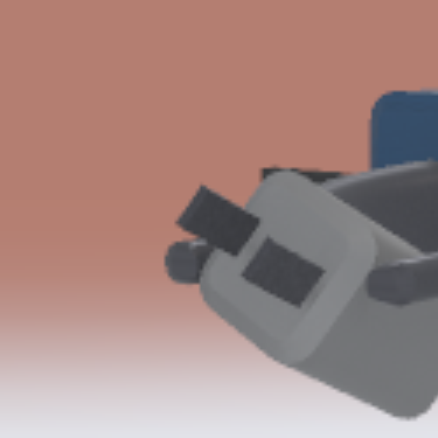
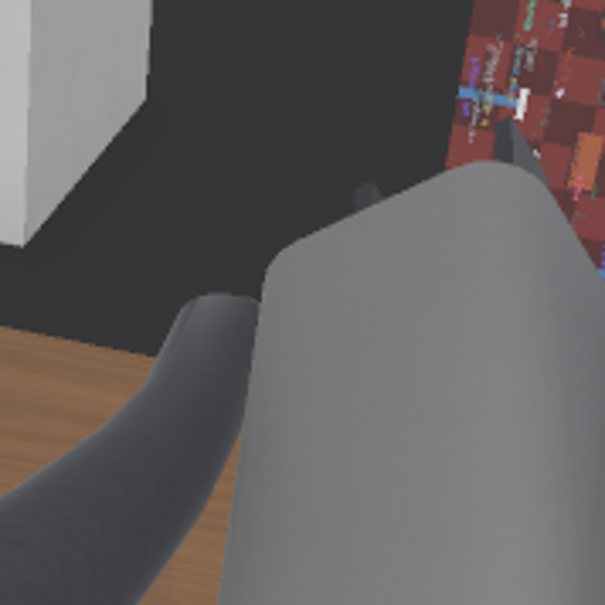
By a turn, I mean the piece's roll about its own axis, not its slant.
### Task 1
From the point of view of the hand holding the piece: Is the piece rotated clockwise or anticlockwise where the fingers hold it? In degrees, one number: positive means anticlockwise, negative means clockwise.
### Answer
28
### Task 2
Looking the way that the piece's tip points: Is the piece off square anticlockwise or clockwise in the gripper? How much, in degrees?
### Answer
Anticlockwise, 28 deg
